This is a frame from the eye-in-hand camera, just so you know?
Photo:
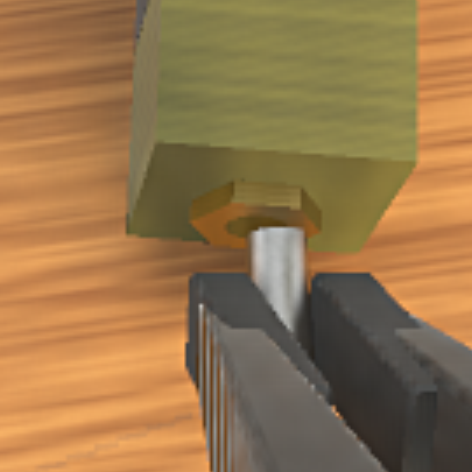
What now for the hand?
Swing the held bushing's tail end 4° left and 5° toward the camera, pivoting on its tip. Shift the held bushing 2.1 mm left and 0.9 mm away from the camera. Then push it straight in.
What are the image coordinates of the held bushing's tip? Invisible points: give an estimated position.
[276, 236]
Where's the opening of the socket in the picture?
[255, 227]
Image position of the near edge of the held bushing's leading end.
[276, 227]
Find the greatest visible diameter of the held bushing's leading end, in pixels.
61
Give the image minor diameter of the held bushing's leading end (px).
18
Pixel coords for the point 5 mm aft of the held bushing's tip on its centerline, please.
[278, 281]
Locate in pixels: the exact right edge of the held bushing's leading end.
[306, 234]
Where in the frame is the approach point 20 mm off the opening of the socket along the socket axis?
[251, 406]
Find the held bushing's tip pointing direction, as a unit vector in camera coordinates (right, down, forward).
[0.01, -0.96, 0.27]
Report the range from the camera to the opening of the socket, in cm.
19.4 cm
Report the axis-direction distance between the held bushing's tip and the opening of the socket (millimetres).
1.4
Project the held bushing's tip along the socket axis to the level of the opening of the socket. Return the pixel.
[276, 224]
